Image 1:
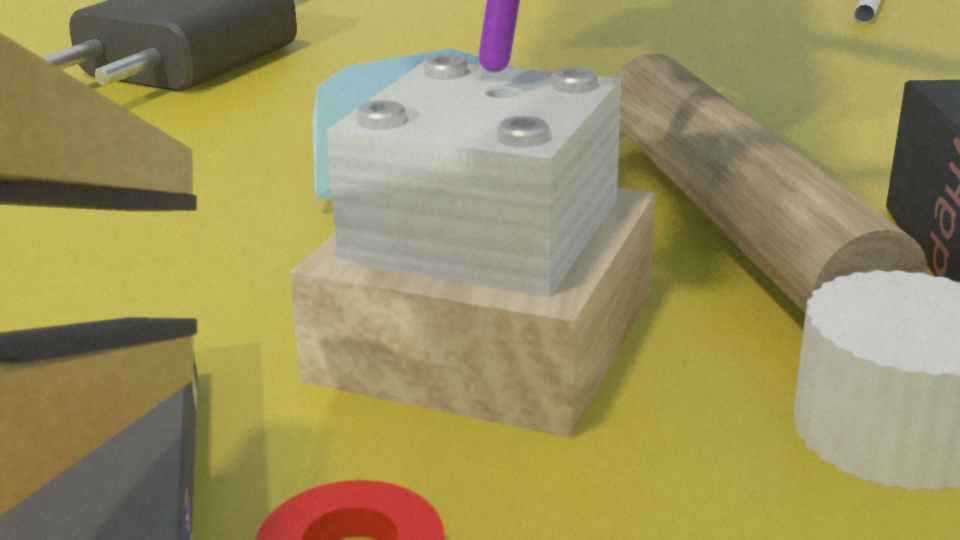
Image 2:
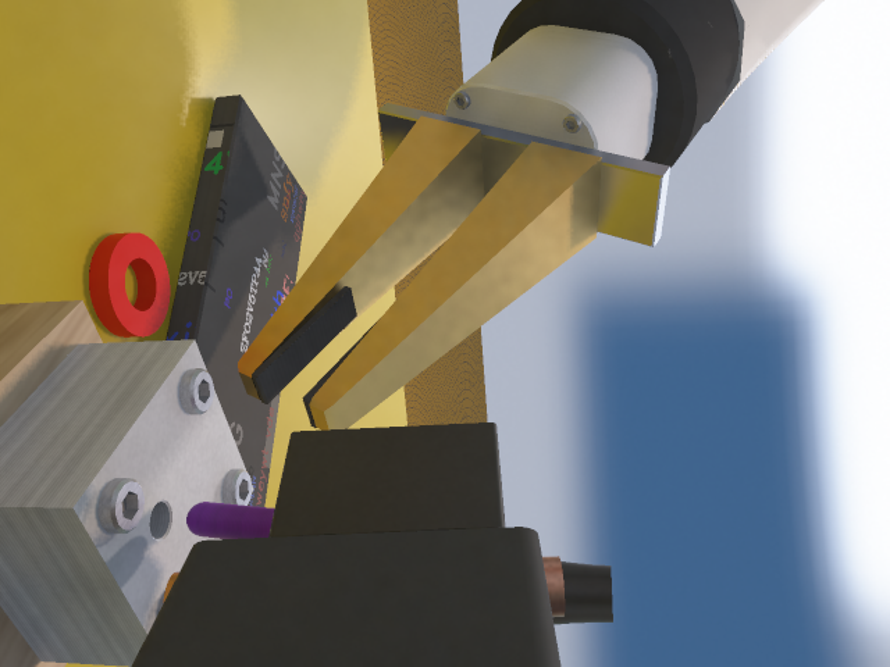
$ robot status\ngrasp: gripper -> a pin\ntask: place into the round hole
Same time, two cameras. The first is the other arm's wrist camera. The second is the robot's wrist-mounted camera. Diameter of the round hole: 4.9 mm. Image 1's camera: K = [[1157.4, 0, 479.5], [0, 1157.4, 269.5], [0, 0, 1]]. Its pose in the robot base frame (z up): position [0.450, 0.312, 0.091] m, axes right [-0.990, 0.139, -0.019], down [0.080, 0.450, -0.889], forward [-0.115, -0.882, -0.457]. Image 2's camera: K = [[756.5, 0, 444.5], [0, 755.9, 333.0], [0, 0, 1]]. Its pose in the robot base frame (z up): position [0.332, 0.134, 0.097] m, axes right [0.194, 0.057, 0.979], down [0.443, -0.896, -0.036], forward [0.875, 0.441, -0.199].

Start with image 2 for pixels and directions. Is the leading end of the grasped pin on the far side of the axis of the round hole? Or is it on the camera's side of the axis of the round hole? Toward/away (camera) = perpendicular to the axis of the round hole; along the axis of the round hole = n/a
far side
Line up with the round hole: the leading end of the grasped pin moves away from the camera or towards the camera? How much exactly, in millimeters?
towards, 1.9 mm
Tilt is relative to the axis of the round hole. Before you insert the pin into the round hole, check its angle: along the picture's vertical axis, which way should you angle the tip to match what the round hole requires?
Down
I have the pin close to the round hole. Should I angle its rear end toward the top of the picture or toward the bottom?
Top
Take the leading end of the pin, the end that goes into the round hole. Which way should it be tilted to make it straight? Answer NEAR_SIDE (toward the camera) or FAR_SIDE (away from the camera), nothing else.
NEAR_SIDE
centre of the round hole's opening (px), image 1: (503, 92)
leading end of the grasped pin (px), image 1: (491, 72)
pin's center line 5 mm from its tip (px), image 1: (497, 36)
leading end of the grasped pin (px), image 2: (191, 517)
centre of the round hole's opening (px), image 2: (161, 520)
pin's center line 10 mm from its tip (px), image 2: (250, 524)
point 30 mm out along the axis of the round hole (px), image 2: (374, 523)
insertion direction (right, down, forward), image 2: [-0.98, 0.04, 0.20]
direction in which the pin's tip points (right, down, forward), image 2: [-0.91, 0.02, 0.41]
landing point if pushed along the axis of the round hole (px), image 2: (169, 517)
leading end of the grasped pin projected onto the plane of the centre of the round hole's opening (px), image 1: (492, 94)
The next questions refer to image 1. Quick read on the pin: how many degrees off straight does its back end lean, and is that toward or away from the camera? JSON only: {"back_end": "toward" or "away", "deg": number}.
{"back_end": "away", "deg": 8.3}
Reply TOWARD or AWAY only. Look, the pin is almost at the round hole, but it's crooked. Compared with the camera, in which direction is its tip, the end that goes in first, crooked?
TOWARD
